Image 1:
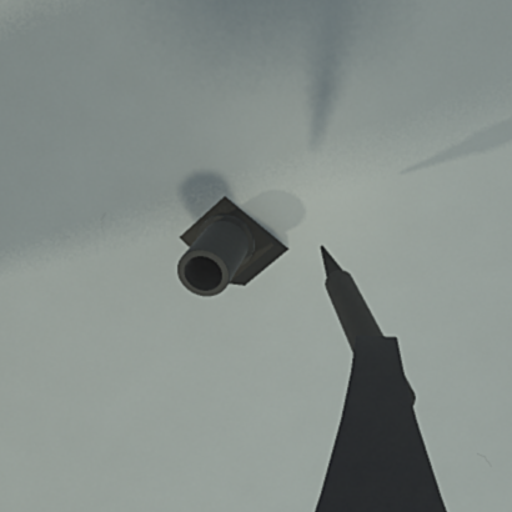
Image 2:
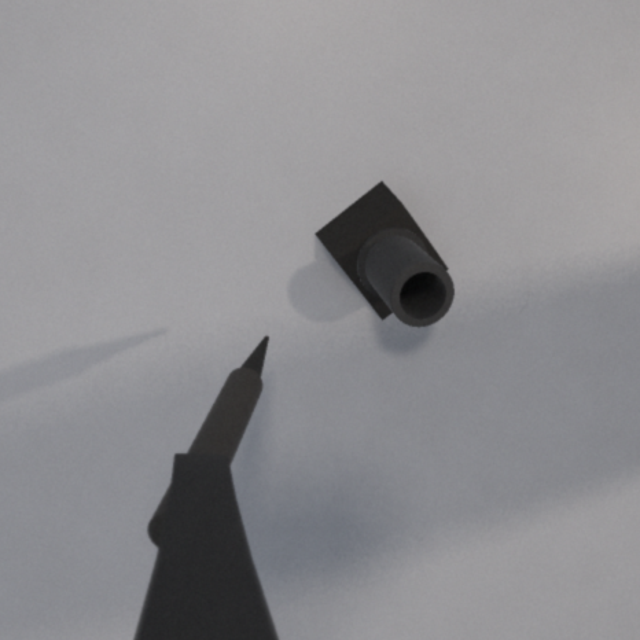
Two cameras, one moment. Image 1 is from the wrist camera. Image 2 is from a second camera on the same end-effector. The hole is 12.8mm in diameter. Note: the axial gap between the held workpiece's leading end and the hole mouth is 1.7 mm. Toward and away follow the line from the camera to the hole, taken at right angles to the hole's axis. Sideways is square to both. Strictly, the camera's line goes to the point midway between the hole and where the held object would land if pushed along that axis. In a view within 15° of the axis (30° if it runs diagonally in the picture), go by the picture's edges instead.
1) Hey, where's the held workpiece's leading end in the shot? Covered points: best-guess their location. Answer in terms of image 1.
(321, 247)
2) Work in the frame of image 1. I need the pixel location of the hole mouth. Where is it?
(203, 273)
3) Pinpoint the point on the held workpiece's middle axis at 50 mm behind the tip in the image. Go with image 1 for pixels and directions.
(358, 323)
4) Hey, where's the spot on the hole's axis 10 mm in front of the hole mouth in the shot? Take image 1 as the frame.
(193, 287)
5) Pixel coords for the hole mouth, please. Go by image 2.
(423, 295)
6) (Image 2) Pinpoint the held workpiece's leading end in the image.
(266, 337)
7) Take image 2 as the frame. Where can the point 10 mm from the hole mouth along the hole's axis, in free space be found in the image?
(435, 309)
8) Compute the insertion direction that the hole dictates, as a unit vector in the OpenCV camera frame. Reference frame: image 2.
[-0.02, -0.41, 0.91]
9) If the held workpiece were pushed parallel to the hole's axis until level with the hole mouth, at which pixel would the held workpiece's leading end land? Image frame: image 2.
(266, 335)
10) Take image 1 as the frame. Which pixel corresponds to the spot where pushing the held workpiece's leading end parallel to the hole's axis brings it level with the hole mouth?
(322, 245)
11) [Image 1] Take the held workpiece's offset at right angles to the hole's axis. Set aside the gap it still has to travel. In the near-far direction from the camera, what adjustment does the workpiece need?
Move it farther from the camera.
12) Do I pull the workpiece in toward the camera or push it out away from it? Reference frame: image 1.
Push it out away from the camera, 29 mm.
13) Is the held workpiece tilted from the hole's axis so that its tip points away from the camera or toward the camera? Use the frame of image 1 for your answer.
away
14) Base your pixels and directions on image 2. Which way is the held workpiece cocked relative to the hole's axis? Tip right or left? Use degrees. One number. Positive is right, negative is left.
14
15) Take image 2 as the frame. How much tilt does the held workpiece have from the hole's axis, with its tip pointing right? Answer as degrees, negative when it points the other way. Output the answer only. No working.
14
